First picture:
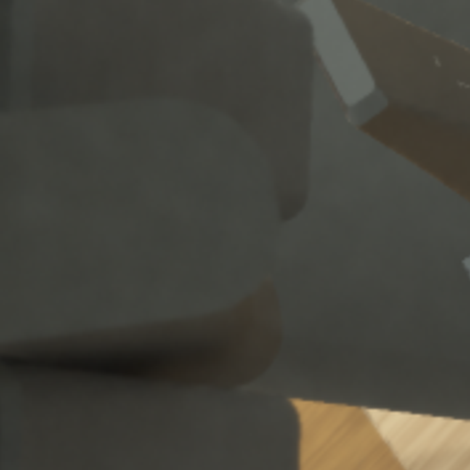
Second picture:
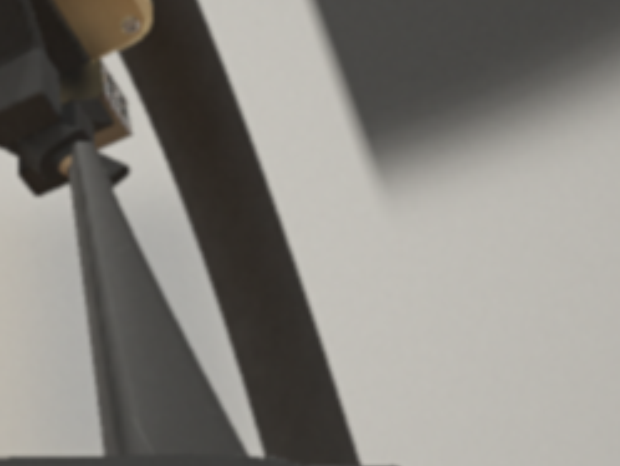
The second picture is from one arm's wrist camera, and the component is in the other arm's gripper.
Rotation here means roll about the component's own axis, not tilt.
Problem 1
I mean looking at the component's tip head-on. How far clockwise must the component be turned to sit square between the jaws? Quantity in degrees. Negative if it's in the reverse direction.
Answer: -13
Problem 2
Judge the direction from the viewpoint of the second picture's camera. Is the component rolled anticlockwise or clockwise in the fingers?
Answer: clockwise
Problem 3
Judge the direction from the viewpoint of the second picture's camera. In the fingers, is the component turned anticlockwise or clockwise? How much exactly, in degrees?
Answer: 13° clockwise
